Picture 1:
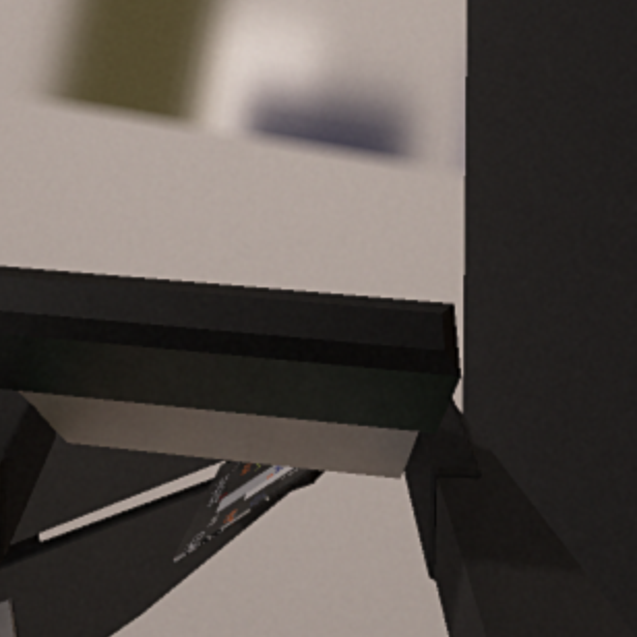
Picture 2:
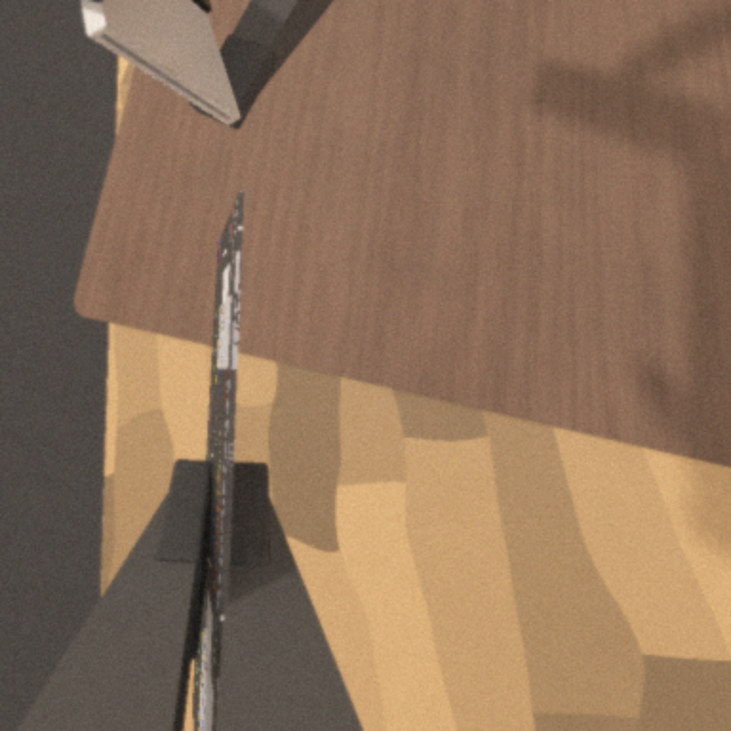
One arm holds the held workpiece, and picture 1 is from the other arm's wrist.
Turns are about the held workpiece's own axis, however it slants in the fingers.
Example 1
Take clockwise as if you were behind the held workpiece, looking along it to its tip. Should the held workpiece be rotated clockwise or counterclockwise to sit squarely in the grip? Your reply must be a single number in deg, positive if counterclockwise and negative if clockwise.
+7
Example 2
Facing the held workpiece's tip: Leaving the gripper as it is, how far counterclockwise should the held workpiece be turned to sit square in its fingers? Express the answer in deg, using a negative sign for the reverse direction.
-7
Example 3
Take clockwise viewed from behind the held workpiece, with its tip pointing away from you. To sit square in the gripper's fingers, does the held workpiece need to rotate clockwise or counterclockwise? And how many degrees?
7° counterclockwise
